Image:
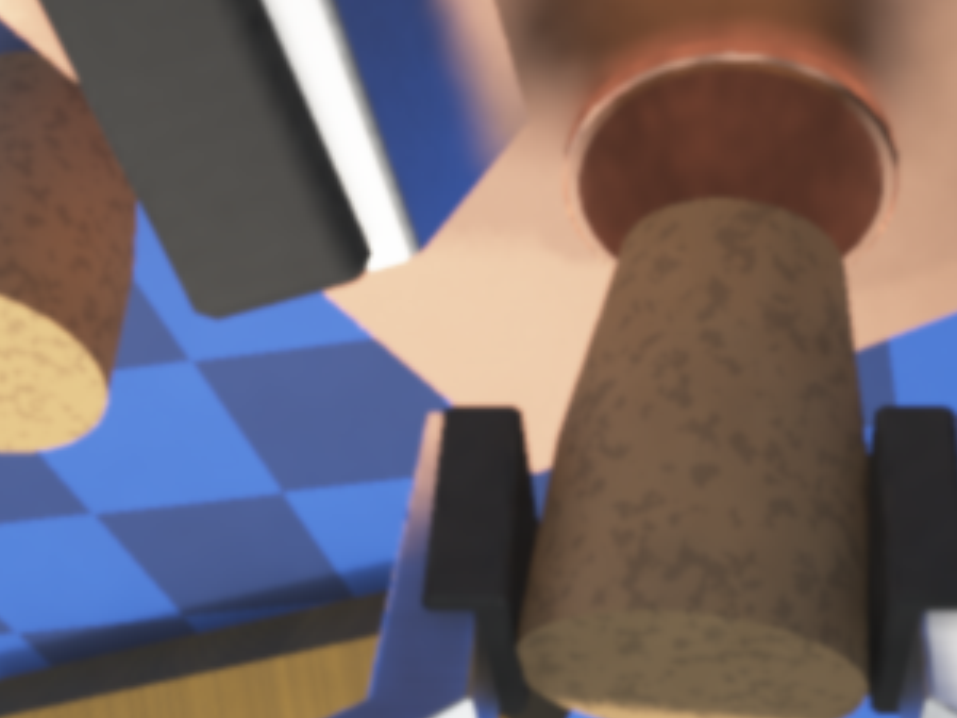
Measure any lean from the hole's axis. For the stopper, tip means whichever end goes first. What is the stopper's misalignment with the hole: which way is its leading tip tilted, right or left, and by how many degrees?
Right, 6 degrees
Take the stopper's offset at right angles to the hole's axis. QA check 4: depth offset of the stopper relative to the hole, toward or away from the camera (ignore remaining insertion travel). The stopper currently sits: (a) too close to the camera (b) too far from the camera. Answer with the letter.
b
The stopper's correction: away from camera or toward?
Toward the camera.
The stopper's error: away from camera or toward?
Away from the camera.
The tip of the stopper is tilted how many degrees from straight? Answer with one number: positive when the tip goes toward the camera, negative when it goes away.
+8°
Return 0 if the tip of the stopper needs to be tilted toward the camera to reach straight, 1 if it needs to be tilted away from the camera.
1
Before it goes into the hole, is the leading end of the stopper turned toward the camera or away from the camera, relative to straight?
toward
